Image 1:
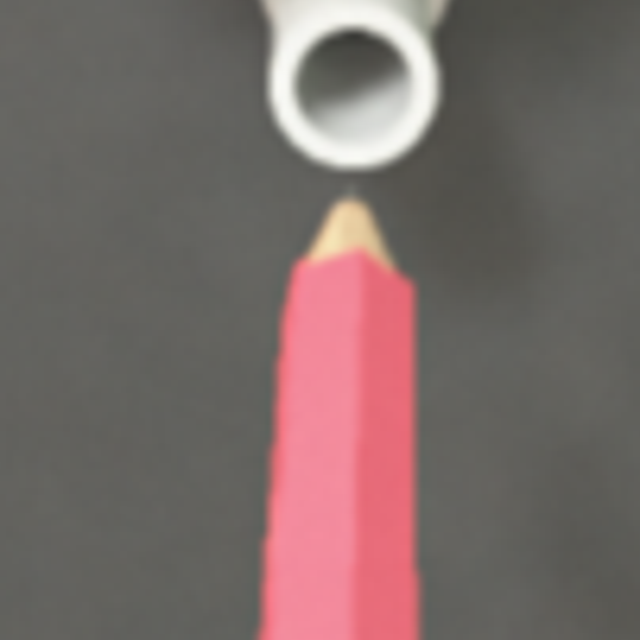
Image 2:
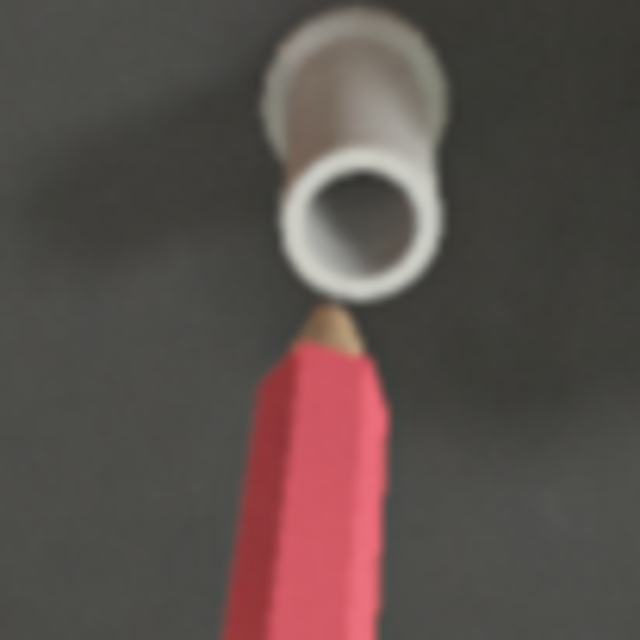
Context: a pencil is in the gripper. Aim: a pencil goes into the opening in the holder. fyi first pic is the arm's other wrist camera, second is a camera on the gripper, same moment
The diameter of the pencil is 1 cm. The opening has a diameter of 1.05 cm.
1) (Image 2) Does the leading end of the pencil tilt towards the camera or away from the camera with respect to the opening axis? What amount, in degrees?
Away, 1°

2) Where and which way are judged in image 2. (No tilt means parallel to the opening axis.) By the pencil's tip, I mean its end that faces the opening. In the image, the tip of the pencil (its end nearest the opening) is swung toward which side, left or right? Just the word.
right

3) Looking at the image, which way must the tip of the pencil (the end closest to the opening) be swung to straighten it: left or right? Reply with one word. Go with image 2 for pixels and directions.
left

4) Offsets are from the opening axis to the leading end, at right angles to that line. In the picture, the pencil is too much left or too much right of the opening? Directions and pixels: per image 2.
Too much left

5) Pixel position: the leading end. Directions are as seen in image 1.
(352, 193)

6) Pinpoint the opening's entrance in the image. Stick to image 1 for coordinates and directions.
(353, 86)

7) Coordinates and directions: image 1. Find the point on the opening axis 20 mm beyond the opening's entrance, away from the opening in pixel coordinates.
(352, 187)

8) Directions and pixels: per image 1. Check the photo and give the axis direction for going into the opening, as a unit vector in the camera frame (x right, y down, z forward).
[0.00, -0.67, 0.75]

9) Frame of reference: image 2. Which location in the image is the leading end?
(332, 300)

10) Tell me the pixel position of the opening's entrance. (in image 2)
(361, 225)

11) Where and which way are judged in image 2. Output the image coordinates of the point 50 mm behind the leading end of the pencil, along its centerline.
(300, 628)

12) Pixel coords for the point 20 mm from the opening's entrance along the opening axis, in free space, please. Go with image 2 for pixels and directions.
(366, 328)

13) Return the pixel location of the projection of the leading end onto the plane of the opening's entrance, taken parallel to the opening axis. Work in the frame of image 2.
(330, 223)

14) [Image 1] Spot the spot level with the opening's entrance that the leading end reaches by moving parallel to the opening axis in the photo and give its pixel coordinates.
(352, 118)

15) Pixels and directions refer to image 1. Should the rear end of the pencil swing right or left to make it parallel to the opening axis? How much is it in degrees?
Right, 1°

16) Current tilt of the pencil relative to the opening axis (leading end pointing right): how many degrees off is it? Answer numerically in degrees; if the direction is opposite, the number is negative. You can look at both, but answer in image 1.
1

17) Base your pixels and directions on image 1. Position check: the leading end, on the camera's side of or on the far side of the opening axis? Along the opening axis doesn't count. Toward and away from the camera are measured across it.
Far side

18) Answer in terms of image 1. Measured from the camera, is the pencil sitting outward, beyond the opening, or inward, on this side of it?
Outward
